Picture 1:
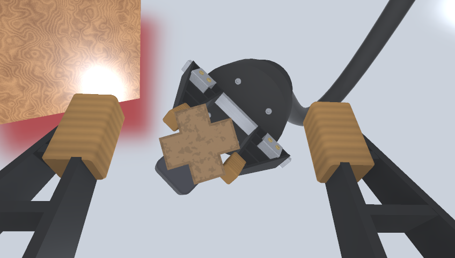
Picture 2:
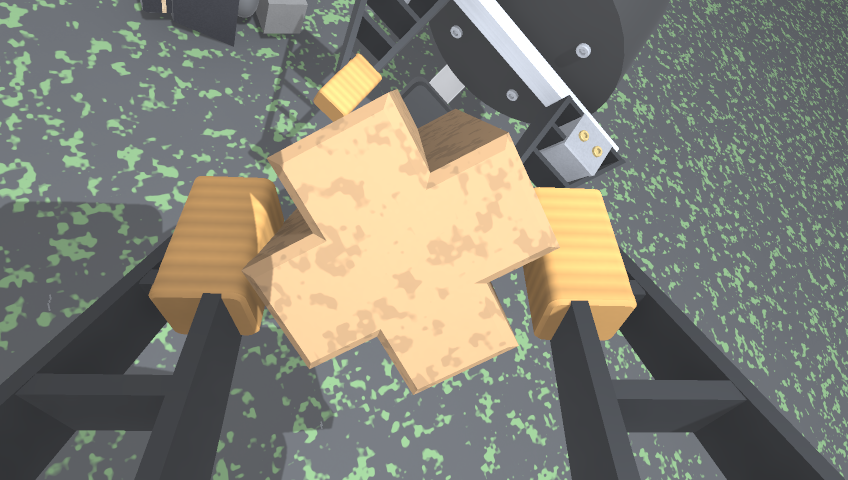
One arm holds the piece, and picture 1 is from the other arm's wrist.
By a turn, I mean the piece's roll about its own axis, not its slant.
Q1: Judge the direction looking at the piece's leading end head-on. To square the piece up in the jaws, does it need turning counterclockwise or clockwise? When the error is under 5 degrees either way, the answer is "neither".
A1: Counterclockwise
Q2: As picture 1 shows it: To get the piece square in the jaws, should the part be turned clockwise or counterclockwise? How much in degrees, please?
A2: Counterclockwise, 29.5 degrees
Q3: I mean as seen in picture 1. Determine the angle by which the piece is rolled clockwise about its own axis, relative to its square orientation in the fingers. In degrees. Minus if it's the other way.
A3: 29.5
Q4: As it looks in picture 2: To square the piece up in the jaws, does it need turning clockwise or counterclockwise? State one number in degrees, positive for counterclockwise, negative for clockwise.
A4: -29.5
